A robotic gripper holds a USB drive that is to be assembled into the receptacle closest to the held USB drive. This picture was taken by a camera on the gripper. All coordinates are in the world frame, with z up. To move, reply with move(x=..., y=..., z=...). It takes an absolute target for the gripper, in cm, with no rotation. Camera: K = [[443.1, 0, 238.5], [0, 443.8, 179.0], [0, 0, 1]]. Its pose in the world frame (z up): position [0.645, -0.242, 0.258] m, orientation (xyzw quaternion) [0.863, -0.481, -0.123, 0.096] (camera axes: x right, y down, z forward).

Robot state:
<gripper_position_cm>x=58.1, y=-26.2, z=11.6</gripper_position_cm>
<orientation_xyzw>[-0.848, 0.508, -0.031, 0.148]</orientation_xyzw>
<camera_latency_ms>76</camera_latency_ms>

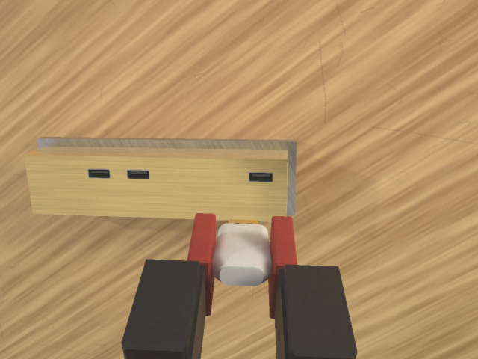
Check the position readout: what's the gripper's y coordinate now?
-26.2 cm
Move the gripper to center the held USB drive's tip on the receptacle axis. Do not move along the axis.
move(x=58.4, y=-26.3, z=11.6)
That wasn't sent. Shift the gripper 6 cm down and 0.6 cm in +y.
move(x=58.1, y=-25.6, z=5.6)
